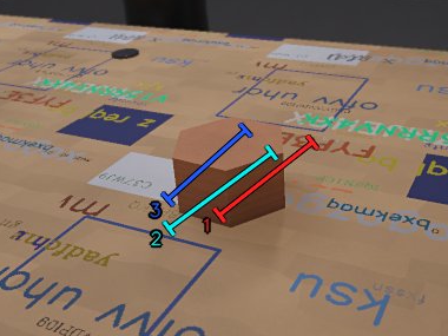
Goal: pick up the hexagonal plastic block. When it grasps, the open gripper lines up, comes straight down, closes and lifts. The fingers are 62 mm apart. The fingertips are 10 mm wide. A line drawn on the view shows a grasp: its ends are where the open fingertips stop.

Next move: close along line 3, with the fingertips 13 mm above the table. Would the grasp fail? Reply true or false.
false
